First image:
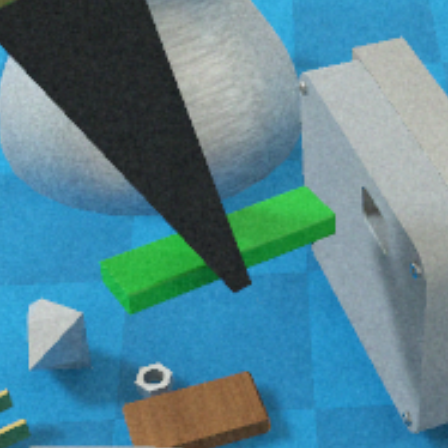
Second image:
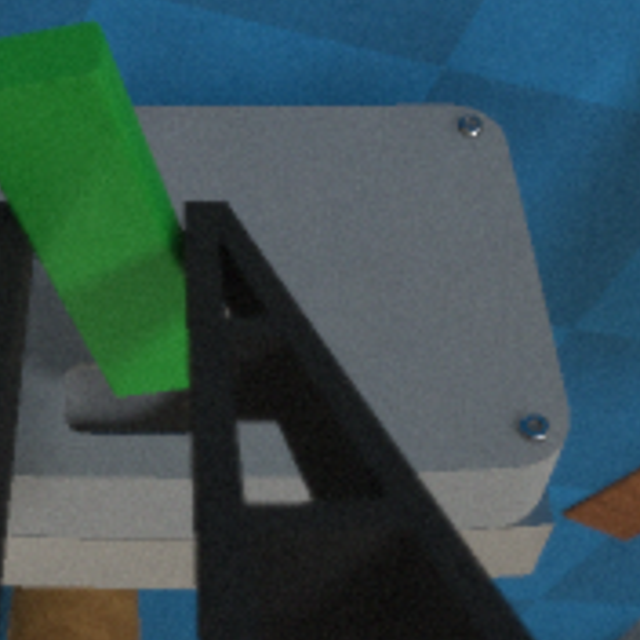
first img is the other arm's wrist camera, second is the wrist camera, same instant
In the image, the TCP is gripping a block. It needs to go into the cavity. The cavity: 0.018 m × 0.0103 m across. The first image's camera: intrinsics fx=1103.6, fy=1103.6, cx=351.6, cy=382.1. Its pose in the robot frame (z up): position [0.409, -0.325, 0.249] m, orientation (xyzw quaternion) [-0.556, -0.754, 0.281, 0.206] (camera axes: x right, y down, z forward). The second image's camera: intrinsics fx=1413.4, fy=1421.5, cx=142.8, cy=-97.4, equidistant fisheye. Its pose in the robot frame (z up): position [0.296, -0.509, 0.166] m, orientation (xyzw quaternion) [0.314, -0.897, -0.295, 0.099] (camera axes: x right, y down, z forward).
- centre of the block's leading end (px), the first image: [319, 209]
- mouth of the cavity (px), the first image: [374, 220]
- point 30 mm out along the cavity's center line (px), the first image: [264, 249]
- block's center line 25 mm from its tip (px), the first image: [235, 242]
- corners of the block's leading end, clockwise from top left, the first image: [303, 184], [336, 214], [334, 235], [303, 205]
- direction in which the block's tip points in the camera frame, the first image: [0.81, -0.39, 0.44]
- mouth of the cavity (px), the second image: [133, 398]
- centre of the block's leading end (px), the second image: [170, 366]
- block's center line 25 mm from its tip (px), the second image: [116, 255]
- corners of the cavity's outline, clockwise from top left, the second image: [66, 366], [201, 367], [202, 431], [63, 430]
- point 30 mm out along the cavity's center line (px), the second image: [132, 255]
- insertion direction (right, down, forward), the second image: [0.00, 0.81, 0.59]
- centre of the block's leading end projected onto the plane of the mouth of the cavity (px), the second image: [169, 425]
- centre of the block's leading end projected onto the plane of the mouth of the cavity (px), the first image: [368, 197]
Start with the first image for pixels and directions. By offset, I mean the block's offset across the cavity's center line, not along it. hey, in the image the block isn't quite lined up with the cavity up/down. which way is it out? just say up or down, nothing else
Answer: up
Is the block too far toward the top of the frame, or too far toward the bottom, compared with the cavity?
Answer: Too far toward the top
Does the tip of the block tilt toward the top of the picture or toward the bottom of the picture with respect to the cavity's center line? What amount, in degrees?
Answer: up, 6°
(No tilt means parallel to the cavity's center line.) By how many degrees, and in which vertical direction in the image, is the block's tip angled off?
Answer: 6° up
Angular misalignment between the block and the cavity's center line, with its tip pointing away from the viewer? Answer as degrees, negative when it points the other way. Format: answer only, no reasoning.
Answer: 14
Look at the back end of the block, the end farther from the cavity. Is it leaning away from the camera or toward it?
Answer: Toward it
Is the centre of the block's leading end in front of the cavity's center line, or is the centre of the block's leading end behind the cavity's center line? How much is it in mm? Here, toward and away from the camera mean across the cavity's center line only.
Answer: behind, 0.6 mm
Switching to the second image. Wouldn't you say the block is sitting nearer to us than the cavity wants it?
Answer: Yes
